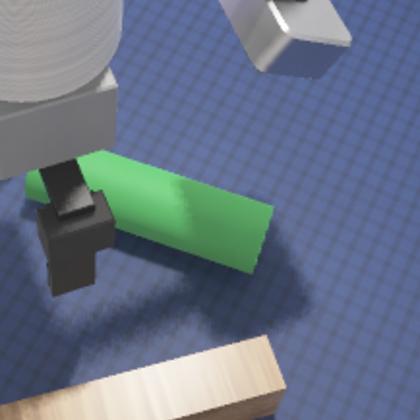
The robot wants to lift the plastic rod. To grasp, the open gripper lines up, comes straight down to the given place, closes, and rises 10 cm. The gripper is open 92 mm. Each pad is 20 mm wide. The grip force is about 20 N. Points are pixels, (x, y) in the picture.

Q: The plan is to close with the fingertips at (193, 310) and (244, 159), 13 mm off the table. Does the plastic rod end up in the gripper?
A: Yes
